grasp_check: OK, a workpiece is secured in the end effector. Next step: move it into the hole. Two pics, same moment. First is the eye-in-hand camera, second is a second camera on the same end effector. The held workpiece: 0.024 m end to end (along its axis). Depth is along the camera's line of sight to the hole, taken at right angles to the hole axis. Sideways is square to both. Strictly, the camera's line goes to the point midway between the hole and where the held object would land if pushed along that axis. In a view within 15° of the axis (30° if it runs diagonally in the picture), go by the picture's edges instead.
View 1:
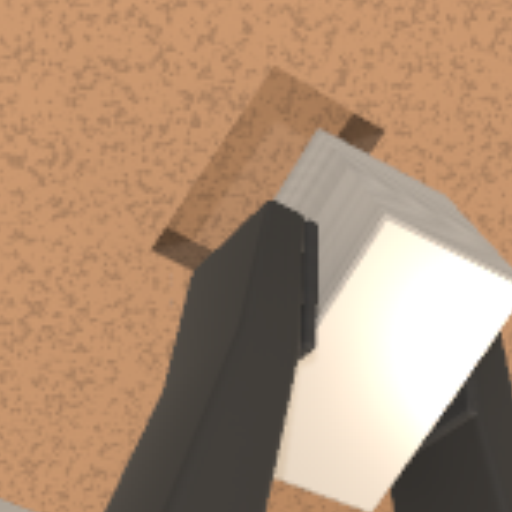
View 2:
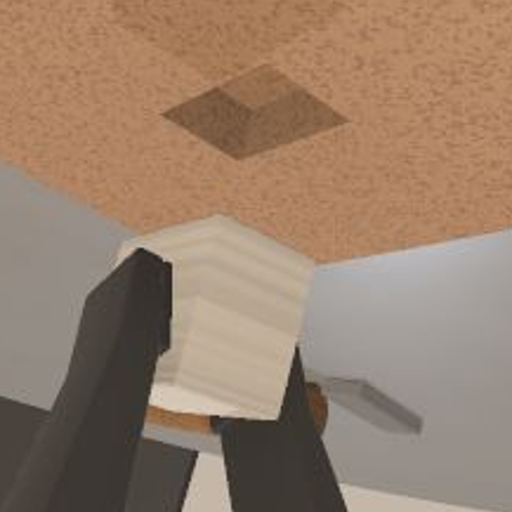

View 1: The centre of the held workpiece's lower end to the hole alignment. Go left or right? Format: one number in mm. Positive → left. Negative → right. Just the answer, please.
0.5

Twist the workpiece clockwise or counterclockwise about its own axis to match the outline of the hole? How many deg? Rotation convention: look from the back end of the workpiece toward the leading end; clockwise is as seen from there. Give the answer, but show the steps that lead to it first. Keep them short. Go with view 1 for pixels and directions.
Across its leading end, its midline runs from [250, 367] to [382, 161]
Matched to the hole, that would run from [246, 365] to [386, 163]
So it's rolled about 2° counterclockwise
=> 2 deg clockwise

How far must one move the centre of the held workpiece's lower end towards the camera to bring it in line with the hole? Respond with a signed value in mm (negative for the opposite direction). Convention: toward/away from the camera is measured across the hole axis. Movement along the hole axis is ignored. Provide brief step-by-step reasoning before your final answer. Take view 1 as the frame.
View 1: leading end at [315, 267], hole at [268, 190]
View 2: leading end at [214, 247], hole at [250, 117]
Let g be the gap along the axis, d the offset away from view 1's camera, and s the offset to the right in view 1
s ≈ 0.5 mm
In view 1 it looks 9.9 mm out along the axis: 0.46 g + 0.89 d = 9.9
In view 2 it looks 20.5 mm out along the axis: 0.87 g - 0.43 d + 0.23 s = 20.5
Solving: g = 23.0 mm, d = -0.8 mm
=> -0.8

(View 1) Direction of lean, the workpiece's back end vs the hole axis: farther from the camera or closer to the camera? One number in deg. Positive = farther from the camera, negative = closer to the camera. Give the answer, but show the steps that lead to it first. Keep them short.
Leading end at [315, 267]
20 mm back along its center line: [366, 355]
If it were straight, that would be at [368, 362]
The difference has a component of 7.1 px closer to the camera
At about 8.27 px/mm, that's 7.1 / 8.27 = 0.9 mm
Its back end leans asin(0.9 / 20) = 3° that way, so its leading end points farther from the camera
=> -3
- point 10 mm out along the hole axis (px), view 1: [287, 224]
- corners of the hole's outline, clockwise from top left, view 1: [274, 65], [385, 131], [263, 305], [150, 250]
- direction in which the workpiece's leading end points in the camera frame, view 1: [-0.24, -0.29, 0.92]
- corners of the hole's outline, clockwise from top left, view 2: [159, 114], [266, 62], [350, 121], [237, 161]
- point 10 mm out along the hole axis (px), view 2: [235, 171]
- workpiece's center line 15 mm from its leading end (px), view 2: [188, 341]
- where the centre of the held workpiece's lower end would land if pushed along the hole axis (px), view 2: [249, 120]
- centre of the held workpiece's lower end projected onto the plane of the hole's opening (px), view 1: [268, 183]

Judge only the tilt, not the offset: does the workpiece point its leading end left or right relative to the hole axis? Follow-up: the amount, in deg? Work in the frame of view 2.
1 deg left
